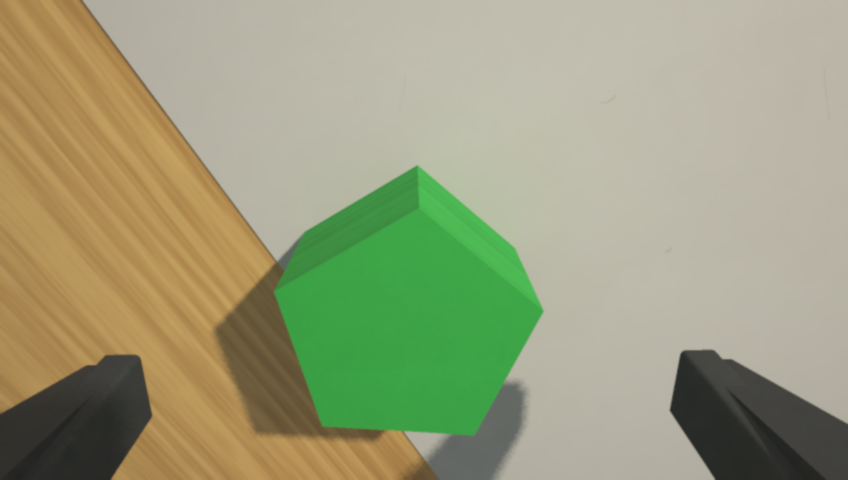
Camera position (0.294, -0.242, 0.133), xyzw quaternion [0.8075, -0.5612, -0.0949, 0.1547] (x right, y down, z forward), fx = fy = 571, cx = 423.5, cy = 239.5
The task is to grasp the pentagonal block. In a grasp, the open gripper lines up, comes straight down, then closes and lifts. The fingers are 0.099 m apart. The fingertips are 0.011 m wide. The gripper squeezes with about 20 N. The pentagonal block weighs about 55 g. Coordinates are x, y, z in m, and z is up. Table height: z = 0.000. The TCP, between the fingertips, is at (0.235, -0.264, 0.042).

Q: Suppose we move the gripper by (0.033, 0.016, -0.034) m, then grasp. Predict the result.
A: A finger catches its edge, and pushes it aside.

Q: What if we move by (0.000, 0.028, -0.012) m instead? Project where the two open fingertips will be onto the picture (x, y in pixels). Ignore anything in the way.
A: (33, 308) and (526, 305)

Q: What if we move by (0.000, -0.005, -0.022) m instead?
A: (211, 333) and (650, 330)

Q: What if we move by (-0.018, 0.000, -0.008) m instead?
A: (147, 432) and (614, 427)

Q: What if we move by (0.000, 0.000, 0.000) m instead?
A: (149, 386) and (674, 381)

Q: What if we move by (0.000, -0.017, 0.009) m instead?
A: (220, 445) and (778, 438)

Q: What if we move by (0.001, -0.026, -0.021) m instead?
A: (306, 359) and (737, 355)
